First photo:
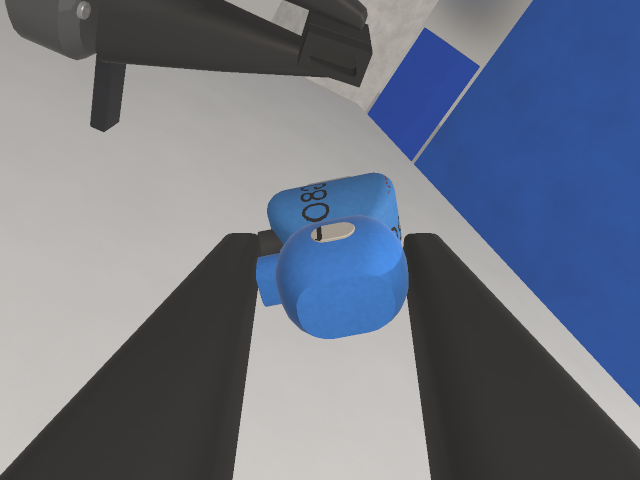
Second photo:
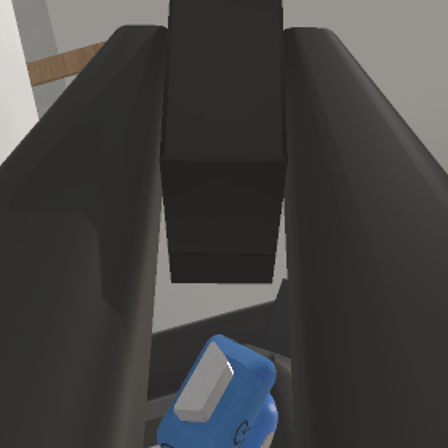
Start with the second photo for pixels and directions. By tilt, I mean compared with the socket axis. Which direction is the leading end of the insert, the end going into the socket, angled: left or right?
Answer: left

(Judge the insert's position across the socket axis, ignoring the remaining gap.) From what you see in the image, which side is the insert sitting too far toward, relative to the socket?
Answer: The left

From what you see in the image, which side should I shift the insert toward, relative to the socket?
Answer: The right

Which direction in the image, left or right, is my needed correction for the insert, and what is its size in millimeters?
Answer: Right, 2.6 mm
